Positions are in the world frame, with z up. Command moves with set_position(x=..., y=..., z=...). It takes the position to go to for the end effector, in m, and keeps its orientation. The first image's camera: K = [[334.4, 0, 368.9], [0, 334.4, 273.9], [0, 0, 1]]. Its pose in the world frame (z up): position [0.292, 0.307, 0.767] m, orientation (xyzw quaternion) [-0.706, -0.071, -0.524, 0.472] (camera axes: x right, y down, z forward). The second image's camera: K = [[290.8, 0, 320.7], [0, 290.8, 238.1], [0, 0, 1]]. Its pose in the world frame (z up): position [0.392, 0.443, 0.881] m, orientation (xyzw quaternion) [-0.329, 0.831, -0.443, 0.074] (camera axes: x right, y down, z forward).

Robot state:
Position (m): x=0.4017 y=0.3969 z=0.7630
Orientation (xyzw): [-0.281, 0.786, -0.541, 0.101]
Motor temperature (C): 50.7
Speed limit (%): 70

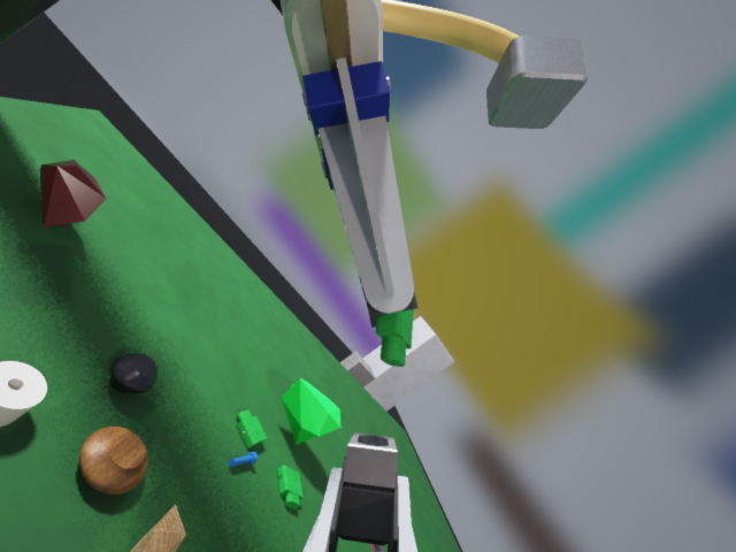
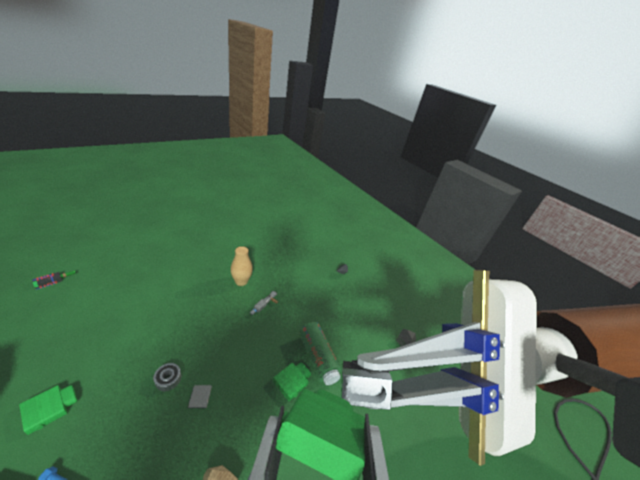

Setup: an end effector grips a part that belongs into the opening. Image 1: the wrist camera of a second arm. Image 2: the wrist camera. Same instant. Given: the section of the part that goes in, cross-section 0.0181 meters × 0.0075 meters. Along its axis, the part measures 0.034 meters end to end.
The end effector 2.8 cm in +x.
set_position(x=0.4297, y=0.3969, z=0.7630)

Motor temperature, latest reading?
50.7 C
